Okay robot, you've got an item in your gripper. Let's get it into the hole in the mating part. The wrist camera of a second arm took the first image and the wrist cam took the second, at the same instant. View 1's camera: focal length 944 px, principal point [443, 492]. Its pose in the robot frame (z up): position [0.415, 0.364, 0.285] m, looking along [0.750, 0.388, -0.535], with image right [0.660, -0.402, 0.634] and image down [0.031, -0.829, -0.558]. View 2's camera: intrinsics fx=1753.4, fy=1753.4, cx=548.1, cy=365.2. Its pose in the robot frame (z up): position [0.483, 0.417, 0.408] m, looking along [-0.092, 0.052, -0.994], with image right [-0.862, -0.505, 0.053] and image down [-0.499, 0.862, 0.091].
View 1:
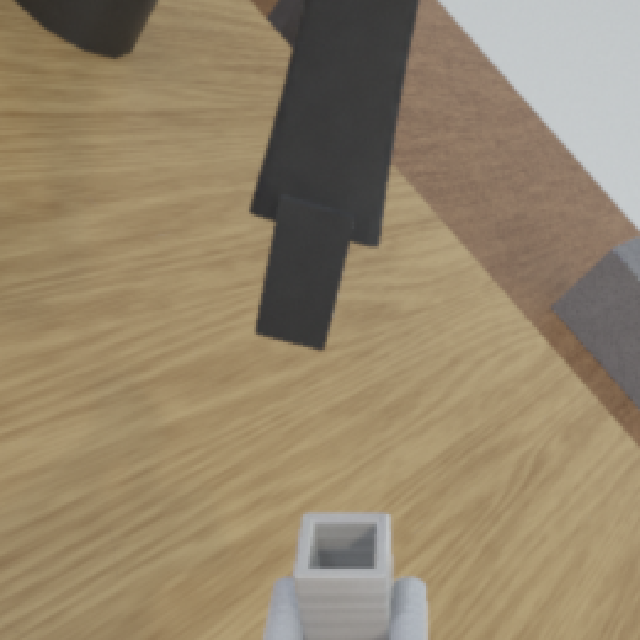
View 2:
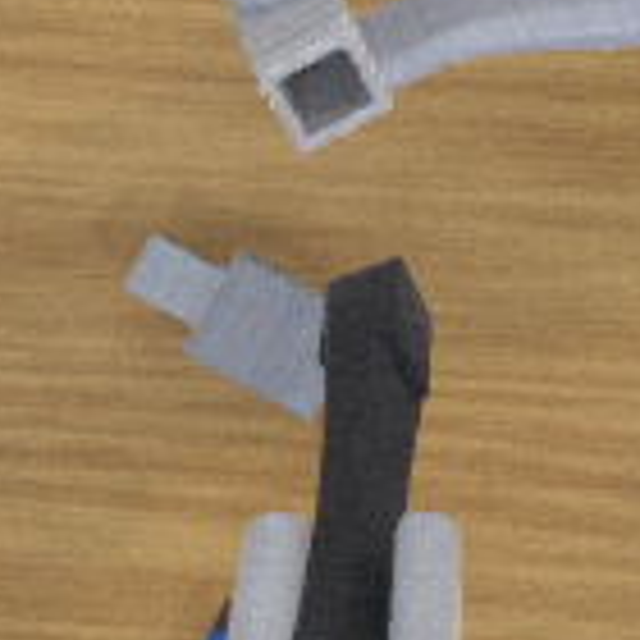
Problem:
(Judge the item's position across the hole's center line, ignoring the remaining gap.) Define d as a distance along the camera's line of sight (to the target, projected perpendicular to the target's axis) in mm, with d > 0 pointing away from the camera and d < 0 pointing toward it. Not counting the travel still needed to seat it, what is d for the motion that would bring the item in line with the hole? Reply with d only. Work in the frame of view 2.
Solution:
-4.2

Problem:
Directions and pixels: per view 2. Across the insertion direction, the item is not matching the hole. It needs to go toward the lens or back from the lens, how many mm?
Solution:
Toward the lens, 4.2 mm.
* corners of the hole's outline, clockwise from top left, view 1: [313, 520], [376, 520], [373, 566], [307, 566]
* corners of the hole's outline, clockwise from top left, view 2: [275, 84], [344, 48], [376, 104], [309, 139]
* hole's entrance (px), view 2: [326, 94]
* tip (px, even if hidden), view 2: [380, 298]
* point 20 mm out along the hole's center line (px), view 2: [369, 194]
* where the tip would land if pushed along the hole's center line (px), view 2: [313, 132]
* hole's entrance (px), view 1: [342, 542]

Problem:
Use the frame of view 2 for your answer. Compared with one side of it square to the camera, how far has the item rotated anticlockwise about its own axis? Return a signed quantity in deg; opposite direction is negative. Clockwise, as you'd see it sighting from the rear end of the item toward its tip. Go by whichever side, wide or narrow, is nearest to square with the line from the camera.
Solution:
29

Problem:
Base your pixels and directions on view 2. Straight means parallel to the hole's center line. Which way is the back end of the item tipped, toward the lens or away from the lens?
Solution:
Toward the lens

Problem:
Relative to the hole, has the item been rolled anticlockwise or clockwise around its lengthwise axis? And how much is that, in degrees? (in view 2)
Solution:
2° clockwise
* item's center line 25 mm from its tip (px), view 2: [368, 433]
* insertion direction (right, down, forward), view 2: [-0.32, -0.64, 0.70]
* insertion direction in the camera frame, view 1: [0.00, 0.74, 0.67]
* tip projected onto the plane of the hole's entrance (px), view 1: [317, 524]
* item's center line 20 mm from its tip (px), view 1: [329, 158]

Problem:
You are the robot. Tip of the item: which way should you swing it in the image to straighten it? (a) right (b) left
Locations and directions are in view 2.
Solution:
b

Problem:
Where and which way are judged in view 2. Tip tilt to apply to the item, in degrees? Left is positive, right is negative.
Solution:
+13°
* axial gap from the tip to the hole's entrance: 31.4 mm

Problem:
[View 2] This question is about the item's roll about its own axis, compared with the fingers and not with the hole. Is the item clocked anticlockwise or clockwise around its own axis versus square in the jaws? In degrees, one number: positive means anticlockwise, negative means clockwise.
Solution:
21
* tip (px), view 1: [293, 330]
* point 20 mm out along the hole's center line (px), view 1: [331, 427]
